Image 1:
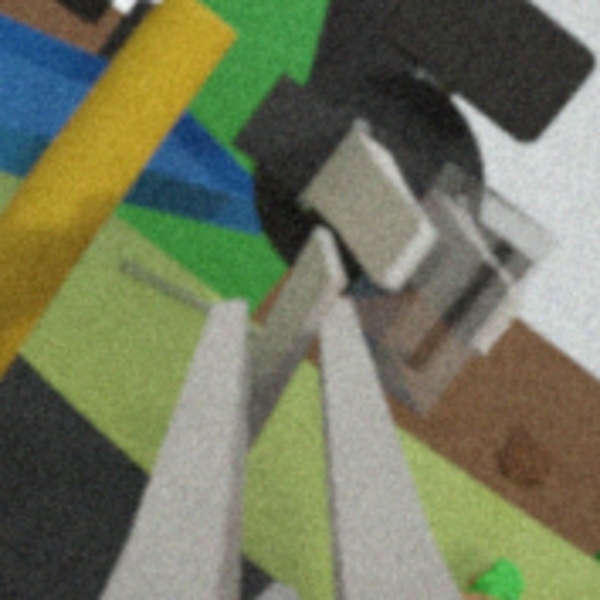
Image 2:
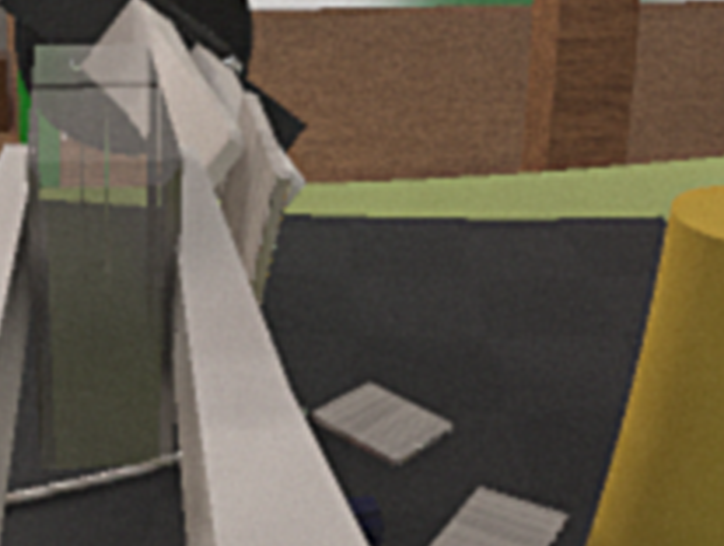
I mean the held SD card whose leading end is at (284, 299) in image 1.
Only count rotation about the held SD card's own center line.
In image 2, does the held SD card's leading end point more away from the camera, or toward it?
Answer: toward
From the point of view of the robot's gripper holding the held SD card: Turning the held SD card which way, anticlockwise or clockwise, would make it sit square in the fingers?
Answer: anticlockwise
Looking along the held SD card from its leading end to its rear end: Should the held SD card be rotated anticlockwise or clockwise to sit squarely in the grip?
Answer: clockwise
